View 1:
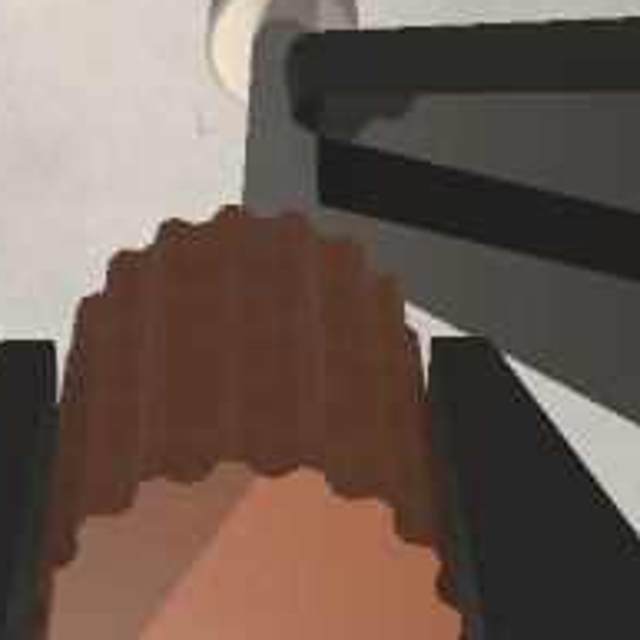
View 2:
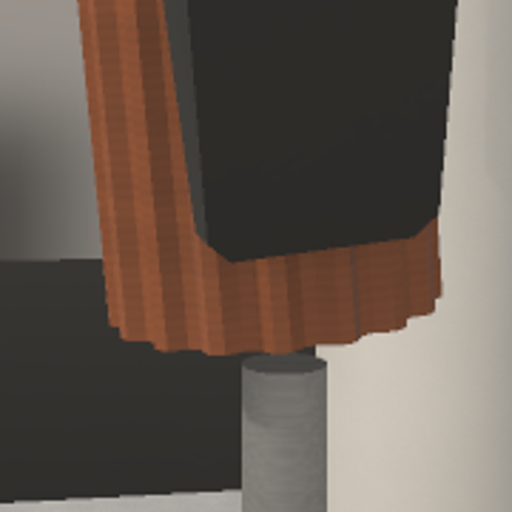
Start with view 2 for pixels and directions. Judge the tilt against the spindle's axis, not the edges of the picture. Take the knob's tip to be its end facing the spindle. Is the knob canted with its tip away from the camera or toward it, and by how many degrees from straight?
Tip away from the camera, 3°
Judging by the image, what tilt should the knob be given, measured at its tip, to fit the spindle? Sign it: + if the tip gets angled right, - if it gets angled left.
-4°
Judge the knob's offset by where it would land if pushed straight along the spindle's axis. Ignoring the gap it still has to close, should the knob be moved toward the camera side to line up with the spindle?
Yes
